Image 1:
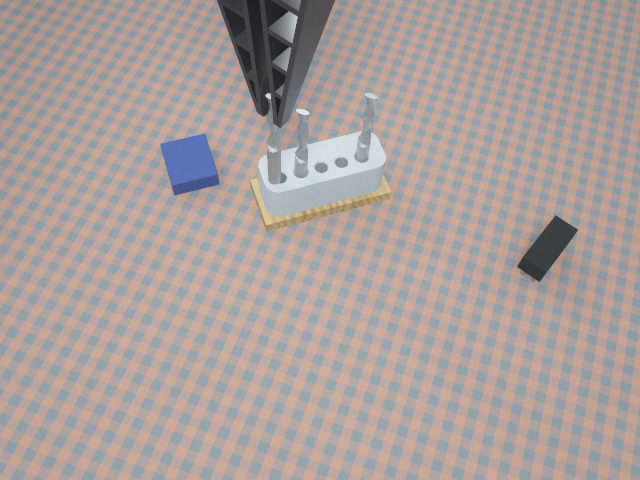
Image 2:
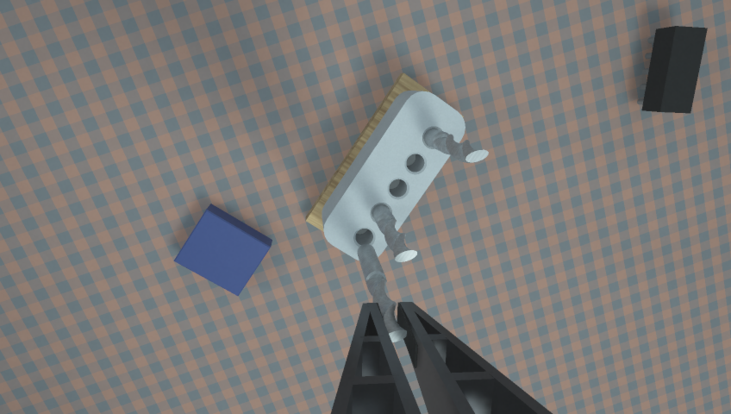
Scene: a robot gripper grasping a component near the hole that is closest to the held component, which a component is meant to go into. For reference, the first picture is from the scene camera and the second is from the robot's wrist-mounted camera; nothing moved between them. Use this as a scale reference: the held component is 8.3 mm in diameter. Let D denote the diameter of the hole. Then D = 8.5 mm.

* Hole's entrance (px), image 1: (280, 177)
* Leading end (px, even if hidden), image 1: (274, 179)
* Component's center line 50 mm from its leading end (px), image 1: (273, 129)
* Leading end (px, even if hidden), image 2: (365, 251)
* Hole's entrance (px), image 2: (364, 237)
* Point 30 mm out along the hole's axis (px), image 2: (373, 259)
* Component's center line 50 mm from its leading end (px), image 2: (382, 297)
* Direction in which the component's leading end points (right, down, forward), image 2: [-0.12, -0.25, 0.96]
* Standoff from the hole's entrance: 3.4 mm
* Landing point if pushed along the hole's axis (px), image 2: (365, 249)
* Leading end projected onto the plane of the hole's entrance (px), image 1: (274, 183)
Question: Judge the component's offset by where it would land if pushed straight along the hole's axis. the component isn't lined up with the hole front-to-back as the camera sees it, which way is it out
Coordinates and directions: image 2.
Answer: back, away from the camera
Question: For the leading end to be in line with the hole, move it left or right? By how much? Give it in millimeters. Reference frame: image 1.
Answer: Right, 3.5 mm
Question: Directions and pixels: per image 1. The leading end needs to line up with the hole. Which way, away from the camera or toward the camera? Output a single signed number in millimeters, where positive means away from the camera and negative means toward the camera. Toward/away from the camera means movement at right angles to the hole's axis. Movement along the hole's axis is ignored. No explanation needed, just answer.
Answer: 4.5
